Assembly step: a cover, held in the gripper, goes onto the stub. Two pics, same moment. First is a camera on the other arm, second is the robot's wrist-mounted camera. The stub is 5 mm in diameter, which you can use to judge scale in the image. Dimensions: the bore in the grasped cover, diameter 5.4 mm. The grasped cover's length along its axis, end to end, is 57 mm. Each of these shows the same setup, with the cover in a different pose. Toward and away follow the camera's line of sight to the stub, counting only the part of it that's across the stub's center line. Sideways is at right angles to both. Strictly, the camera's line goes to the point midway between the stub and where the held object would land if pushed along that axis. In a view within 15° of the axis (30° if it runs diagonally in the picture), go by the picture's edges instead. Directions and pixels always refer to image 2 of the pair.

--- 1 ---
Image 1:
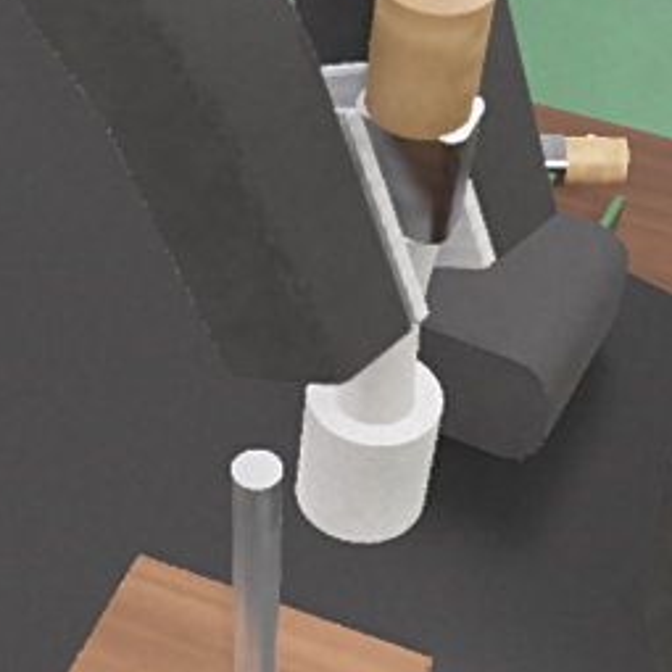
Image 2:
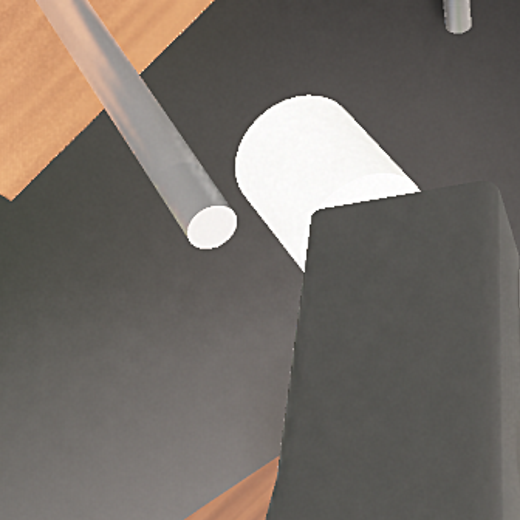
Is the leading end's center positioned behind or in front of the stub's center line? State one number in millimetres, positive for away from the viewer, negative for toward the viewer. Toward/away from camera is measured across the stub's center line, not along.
-2.5
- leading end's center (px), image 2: (295, 153)
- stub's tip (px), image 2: (212, 227)
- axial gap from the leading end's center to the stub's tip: 0.9 mm

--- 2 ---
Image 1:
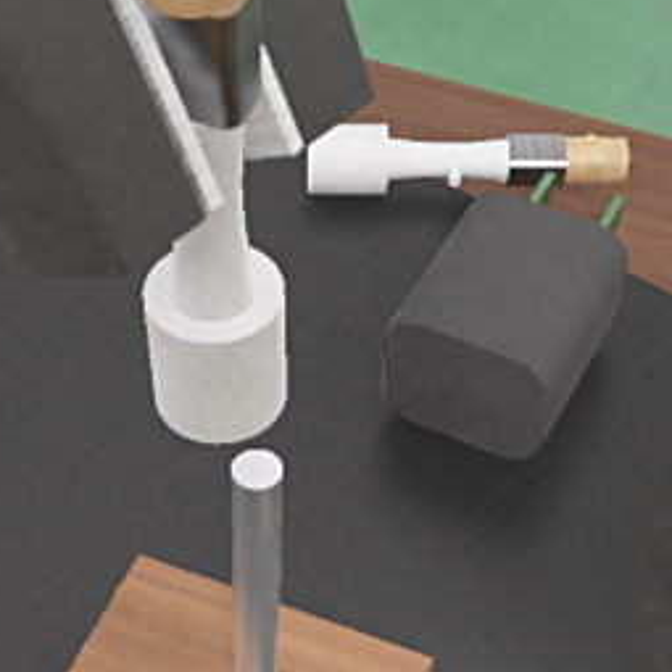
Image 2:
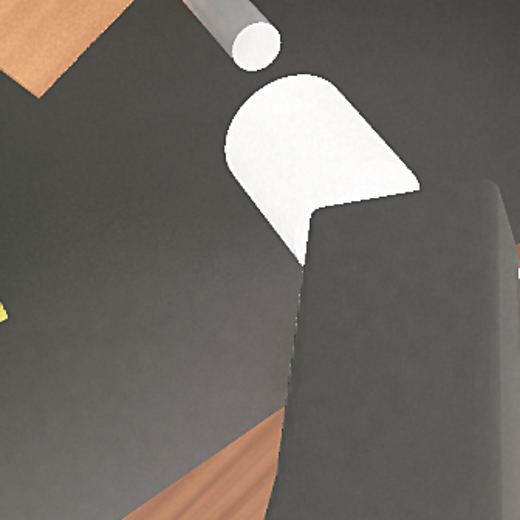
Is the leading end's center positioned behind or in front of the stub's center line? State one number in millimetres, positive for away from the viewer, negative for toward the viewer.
+1.2
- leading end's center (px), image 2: (285, 132)
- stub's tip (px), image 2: (256, 46)
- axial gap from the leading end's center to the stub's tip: 10.4 mm

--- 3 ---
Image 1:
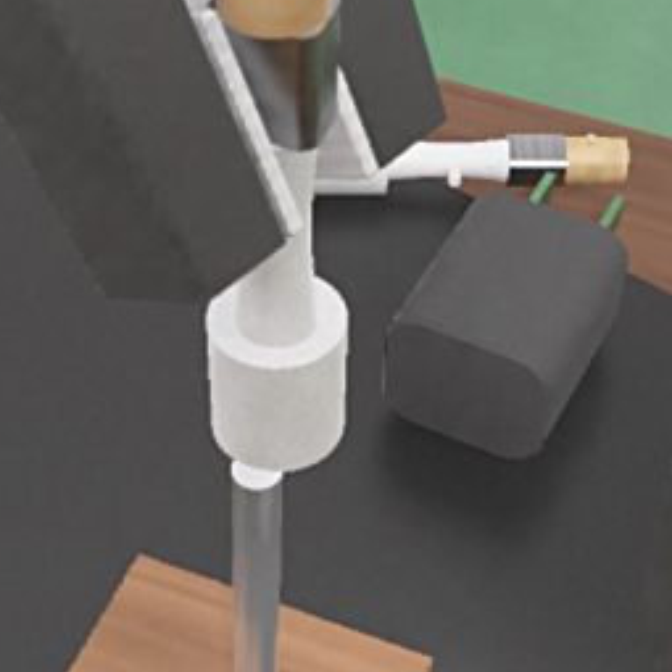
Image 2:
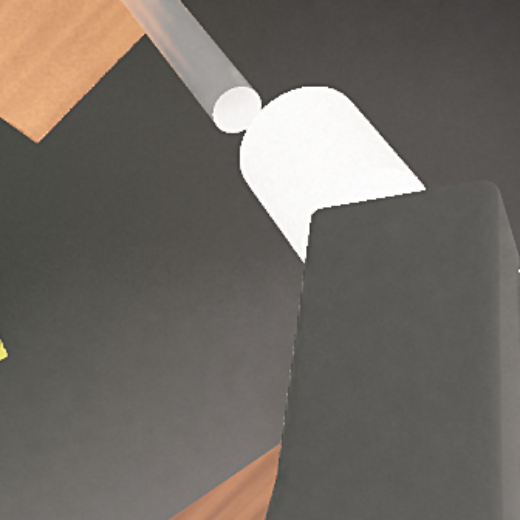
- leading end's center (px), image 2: (300, 143)
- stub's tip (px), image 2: (237, 110)
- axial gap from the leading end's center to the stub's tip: 8.9 mm
